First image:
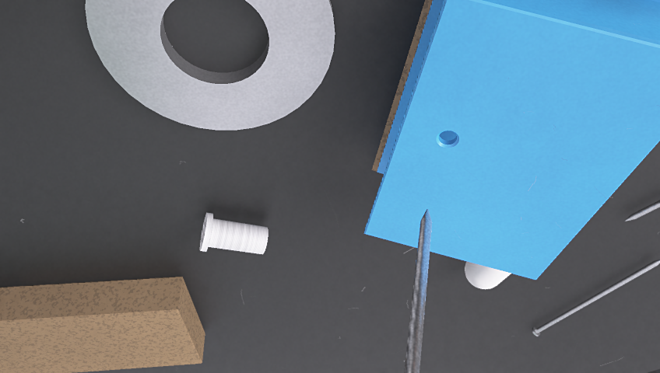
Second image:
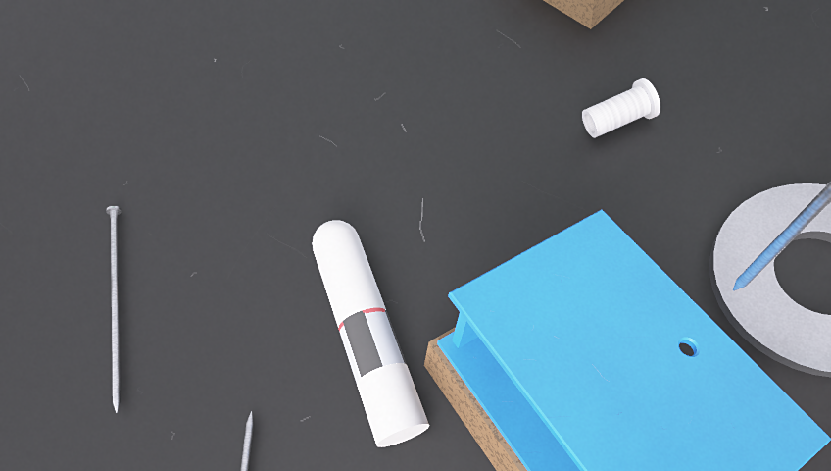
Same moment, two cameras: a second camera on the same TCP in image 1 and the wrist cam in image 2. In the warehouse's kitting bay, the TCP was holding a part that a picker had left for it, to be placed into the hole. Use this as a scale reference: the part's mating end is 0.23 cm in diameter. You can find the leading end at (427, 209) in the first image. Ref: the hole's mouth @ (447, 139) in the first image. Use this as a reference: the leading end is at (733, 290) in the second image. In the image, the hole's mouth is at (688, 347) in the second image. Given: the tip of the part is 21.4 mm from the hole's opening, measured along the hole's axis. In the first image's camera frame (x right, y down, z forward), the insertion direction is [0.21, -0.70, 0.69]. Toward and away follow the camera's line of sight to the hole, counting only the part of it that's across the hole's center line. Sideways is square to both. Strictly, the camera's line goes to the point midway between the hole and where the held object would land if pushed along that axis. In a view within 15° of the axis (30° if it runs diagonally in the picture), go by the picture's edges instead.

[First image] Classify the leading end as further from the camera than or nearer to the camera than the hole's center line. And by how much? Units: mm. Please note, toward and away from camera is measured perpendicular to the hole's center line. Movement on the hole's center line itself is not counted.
Further, 1.4 mm
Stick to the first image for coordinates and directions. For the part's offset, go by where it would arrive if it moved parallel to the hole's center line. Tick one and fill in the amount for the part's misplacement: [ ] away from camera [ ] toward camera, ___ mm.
Away from camera, 1.4 mm
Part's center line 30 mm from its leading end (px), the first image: (414, 345)
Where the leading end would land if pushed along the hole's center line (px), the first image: (433, 143)
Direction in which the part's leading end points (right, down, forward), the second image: [-0.07, 0.58, 0.81]
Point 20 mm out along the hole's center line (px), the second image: (730, 306)
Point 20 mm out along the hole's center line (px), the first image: (443, 201)
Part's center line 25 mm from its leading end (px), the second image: (803, 219)
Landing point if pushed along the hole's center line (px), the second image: (689, 335)
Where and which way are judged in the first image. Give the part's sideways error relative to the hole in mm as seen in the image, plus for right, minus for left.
-3.1 mm
